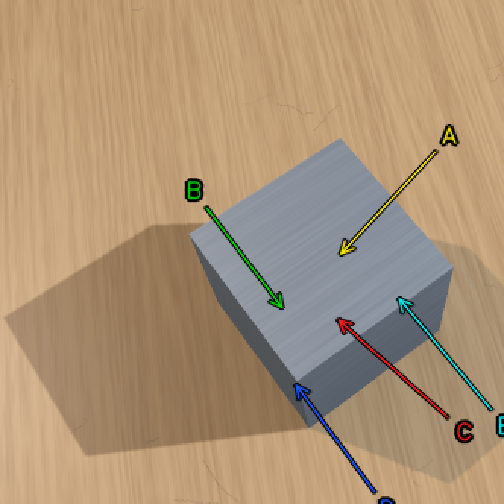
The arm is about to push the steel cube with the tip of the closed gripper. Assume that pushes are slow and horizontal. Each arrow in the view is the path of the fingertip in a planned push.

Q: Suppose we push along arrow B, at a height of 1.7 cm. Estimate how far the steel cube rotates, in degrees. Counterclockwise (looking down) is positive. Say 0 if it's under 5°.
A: 22
